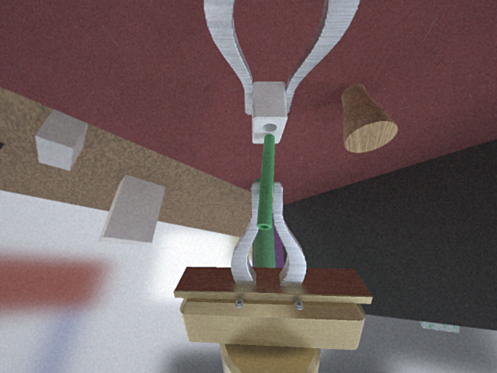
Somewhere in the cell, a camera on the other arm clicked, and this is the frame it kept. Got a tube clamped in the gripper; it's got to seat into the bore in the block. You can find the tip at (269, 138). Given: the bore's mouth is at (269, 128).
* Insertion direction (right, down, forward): [0.00, -0.97, 0.25]
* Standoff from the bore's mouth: 2.2 mm
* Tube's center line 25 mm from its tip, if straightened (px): (270, 177)
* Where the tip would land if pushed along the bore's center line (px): (269, 135)
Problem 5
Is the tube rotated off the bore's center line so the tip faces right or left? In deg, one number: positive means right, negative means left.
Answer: 4
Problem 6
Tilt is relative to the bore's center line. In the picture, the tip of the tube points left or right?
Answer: right
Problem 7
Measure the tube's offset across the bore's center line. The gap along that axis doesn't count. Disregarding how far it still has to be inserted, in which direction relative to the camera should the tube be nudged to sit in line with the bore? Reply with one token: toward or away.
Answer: toward
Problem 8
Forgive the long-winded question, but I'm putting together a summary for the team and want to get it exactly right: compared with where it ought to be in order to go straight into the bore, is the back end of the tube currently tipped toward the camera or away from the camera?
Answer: Toward
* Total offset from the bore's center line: 7.6 mm
